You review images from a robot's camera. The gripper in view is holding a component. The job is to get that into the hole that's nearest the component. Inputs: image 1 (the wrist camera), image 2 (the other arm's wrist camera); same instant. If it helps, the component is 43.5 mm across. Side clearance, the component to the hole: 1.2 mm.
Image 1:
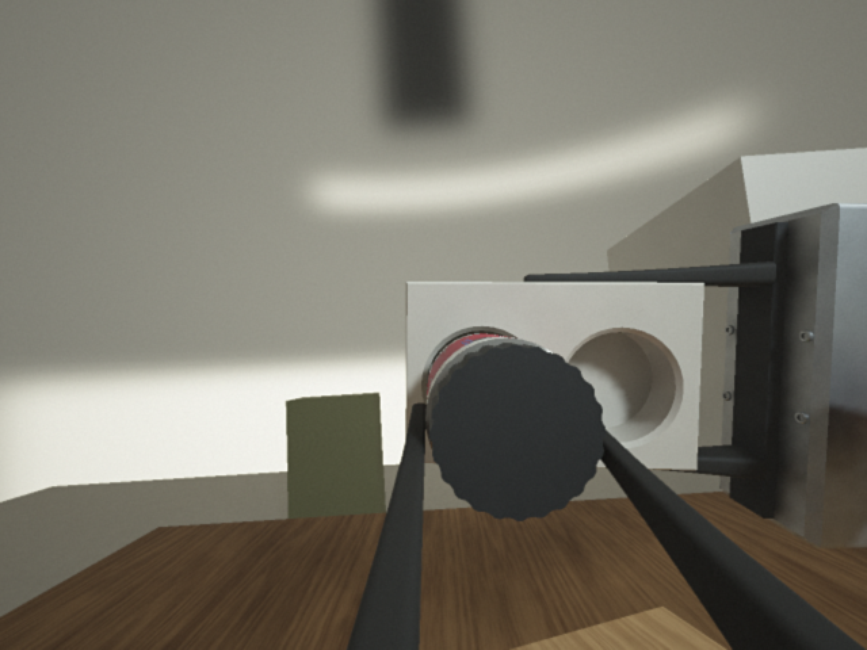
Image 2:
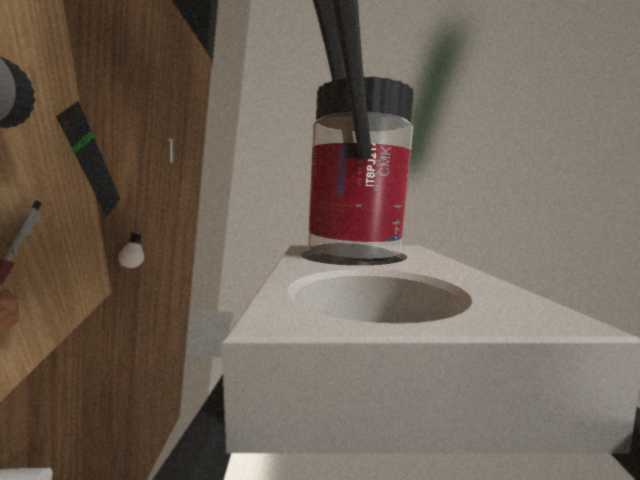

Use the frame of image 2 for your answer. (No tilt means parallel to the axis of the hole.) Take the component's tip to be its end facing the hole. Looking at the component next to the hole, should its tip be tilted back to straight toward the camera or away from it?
Its tip should be tilted back toward the camera.
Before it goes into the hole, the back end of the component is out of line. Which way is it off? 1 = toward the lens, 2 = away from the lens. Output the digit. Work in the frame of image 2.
1
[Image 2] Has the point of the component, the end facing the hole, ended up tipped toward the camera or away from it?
Away from it
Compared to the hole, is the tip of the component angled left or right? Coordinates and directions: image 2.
Left.
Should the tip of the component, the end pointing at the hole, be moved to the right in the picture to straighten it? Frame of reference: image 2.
Yes
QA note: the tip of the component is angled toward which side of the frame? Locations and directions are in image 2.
Left
